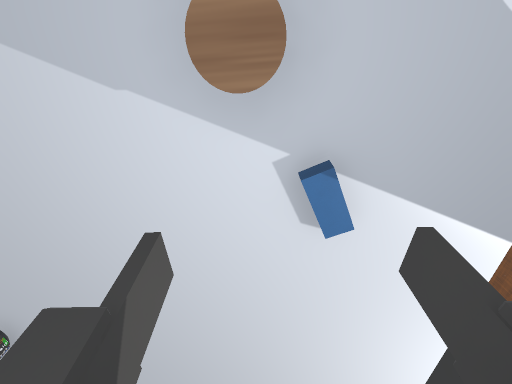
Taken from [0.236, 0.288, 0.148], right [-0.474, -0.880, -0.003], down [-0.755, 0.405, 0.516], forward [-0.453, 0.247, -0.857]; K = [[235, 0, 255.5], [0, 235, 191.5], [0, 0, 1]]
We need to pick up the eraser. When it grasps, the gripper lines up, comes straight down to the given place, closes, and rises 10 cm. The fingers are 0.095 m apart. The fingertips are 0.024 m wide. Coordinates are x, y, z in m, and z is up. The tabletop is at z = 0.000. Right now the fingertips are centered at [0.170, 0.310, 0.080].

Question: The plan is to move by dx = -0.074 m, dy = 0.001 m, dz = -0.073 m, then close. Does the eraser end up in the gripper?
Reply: No

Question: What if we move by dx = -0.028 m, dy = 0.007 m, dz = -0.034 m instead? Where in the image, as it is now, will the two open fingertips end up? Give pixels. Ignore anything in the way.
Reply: [208, 246] and [371, 243]

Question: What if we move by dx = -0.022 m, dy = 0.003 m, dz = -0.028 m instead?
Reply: [205, 243] and [380, 240]

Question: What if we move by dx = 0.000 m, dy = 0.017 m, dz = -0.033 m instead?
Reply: [163, 219] and [340, 215]

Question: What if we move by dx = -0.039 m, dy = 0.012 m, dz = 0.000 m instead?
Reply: [200, 313] and [396, 310]
